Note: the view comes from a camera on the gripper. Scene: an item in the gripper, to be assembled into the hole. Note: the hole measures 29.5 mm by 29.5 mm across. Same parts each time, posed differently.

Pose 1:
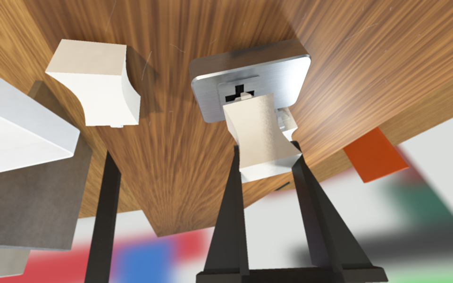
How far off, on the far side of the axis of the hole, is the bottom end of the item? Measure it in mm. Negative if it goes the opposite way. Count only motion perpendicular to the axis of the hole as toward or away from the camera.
-9

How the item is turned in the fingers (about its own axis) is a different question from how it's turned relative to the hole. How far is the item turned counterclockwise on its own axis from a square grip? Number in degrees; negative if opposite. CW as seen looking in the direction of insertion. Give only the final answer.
2

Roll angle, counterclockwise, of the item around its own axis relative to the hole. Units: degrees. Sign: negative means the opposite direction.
3

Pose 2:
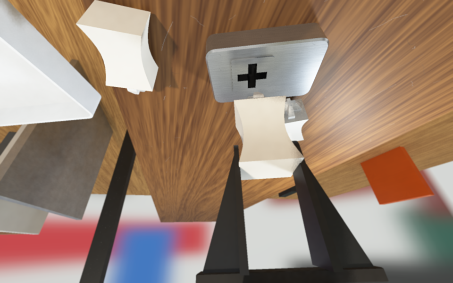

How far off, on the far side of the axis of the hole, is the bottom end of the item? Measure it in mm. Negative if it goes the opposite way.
0

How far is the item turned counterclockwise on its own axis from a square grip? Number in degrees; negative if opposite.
0

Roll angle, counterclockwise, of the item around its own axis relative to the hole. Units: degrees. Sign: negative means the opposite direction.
0

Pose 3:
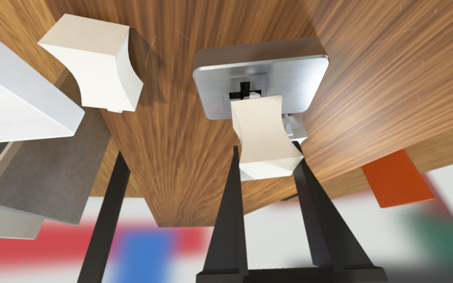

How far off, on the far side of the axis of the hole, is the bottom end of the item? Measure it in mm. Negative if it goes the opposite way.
4

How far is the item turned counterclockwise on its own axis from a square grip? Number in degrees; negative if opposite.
0

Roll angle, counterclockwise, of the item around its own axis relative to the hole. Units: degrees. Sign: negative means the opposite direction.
0

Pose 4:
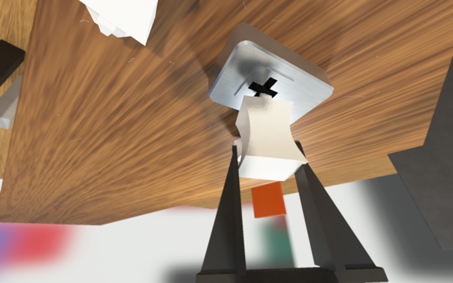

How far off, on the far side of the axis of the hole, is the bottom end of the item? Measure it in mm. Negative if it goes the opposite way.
4

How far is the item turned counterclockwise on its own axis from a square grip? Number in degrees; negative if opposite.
-13

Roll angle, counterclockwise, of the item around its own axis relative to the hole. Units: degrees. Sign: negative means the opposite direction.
20

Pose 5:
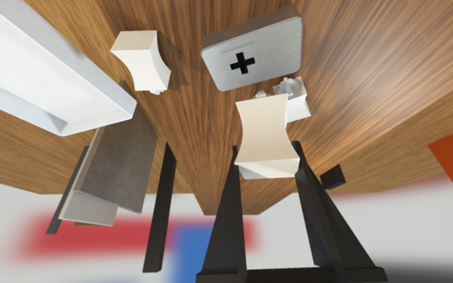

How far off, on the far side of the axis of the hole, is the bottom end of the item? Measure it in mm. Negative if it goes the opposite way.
-11

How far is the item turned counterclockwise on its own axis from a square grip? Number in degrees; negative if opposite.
12

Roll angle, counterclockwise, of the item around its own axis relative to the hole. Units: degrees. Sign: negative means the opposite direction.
-2

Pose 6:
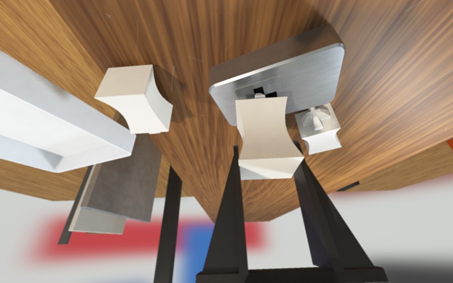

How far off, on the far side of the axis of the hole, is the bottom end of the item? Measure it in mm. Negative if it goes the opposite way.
-2

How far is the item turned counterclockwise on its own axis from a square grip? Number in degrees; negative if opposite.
0

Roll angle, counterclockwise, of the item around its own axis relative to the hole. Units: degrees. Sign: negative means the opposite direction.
-16

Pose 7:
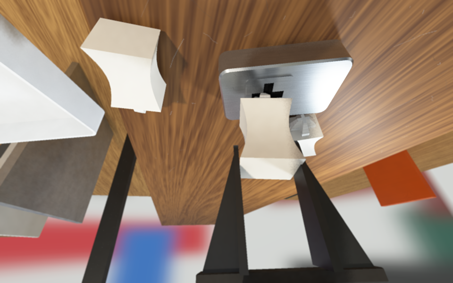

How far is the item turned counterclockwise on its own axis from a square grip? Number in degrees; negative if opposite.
-3

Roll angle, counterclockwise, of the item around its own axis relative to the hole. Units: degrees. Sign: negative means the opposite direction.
-3

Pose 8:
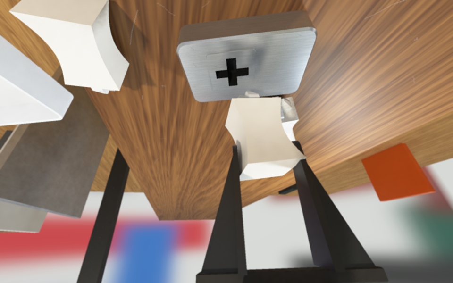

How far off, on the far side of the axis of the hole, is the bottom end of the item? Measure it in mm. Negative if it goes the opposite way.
14

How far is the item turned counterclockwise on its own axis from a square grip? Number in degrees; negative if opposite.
-14

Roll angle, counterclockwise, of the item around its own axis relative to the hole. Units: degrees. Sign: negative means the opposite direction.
-14
